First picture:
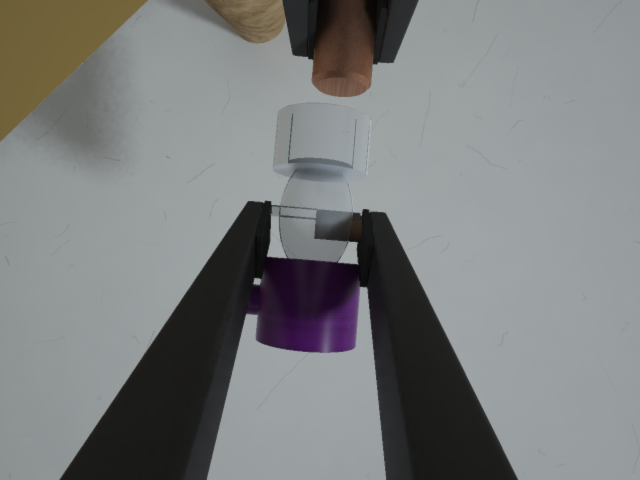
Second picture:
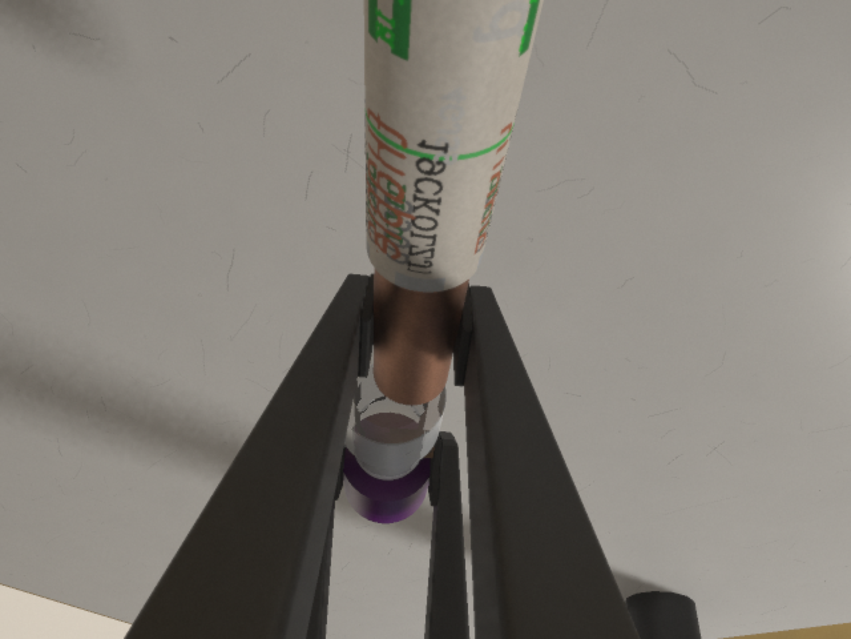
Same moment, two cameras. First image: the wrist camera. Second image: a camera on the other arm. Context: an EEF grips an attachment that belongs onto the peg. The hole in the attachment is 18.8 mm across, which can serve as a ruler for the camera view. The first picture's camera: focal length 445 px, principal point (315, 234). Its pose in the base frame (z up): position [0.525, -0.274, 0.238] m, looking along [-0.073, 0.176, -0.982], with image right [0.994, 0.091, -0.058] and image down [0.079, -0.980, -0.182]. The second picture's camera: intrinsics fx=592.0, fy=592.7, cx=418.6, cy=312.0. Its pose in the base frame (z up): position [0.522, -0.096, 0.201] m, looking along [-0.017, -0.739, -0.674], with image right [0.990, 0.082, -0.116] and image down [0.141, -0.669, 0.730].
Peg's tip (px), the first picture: (340, 87)
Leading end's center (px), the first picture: (324, 118)
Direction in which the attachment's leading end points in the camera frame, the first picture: [0.08, -1.00, 0.05]
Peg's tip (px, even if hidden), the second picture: (410, 374)
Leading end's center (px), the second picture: (391, 392)
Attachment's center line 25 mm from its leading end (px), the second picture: (389, 433)
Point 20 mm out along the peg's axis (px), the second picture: (406, 411)
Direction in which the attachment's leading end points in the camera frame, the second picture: [0.07, -0.57, -0.82]
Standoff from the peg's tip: 9.6 mm
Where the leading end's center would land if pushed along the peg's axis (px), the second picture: (392, 373)
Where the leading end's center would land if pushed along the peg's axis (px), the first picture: (326, 86)
